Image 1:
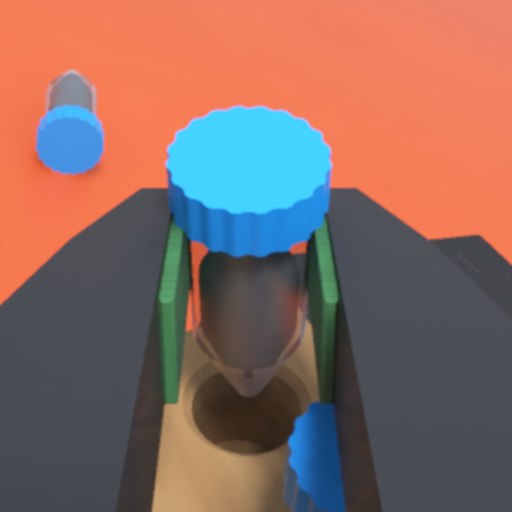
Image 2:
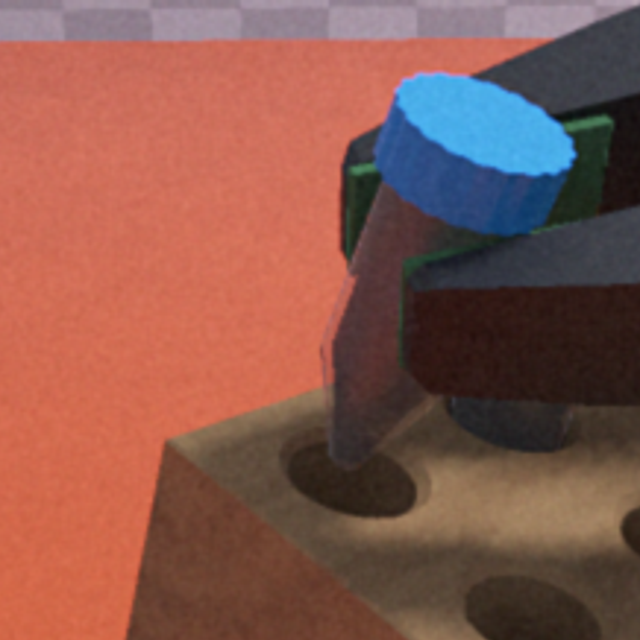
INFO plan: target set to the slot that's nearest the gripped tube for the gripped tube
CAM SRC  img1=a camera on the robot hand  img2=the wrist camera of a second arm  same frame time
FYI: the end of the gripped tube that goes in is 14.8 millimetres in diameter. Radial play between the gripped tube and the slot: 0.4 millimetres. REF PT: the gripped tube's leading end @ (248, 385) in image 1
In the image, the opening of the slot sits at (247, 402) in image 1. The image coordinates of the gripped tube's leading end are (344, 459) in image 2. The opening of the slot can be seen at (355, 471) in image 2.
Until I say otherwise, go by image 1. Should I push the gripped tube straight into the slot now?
No. Swing the gripped tube's back end 3.9° right and 4.2° away from the camera, pivoting on its tip. Move the gripped tube 0.2 cm towards the camera. Then slide it straight in.
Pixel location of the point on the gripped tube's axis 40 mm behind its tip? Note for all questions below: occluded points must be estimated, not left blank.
(248, 172)
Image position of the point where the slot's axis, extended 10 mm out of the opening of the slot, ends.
(252, 354)
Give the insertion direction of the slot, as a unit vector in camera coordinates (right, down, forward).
[-0.07, 0.77, 0.64]
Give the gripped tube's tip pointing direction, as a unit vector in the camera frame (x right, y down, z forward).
[0.00, 0.72, 0.69]
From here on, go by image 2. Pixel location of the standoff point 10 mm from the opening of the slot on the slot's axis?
(377, 398)
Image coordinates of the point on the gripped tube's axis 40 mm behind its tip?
(476, 144)
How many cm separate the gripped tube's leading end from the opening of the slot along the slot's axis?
0.2 cm
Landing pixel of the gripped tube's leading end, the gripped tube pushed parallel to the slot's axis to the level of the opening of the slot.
(341, 470)
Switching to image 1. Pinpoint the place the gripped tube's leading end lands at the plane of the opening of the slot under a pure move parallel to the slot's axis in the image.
(248, 393)
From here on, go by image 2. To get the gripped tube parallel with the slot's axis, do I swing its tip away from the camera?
no
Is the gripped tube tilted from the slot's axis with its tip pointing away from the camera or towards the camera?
away
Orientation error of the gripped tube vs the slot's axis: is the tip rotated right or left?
left
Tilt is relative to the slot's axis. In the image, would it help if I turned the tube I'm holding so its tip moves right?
Yes
